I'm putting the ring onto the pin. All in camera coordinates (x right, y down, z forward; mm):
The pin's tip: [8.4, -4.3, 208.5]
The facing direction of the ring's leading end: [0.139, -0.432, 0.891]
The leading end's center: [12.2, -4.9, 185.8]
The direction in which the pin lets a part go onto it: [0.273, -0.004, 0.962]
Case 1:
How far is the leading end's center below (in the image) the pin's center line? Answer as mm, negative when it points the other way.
-1
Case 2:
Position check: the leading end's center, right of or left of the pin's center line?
right
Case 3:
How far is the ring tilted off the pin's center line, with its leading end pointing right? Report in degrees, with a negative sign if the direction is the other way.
-6
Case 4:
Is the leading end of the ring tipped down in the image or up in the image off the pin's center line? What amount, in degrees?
up, 25 deg
